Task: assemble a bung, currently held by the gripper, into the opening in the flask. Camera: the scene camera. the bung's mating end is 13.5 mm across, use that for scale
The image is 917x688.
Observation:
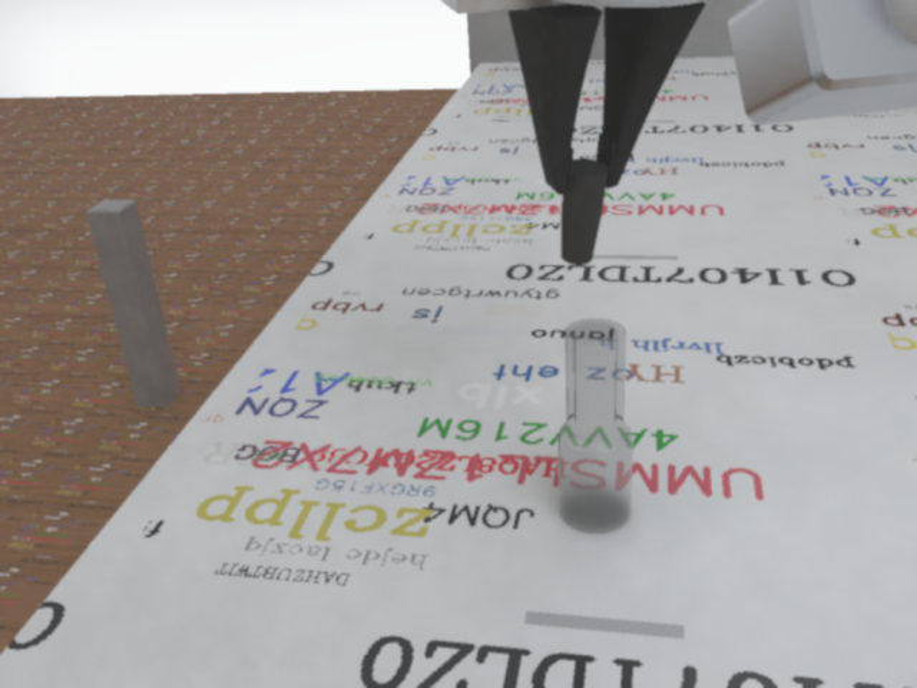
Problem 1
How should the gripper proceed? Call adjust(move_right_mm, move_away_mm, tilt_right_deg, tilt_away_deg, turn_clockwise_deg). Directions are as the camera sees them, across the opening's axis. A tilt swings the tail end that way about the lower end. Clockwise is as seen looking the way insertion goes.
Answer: adjust(6.2, -29.7, -6, 6, 0)
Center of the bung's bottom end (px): [576, 257]
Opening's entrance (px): [595, 331]
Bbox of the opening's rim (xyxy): [573, 321, 617, 341]
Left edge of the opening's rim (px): [573, 331]
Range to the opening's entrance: 30.9 cm
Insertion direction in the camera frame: [0.07, 0.88, 0.47]
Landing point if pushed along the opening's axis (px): [576, 292]
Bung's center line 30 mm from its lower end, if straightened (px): [576, 173]
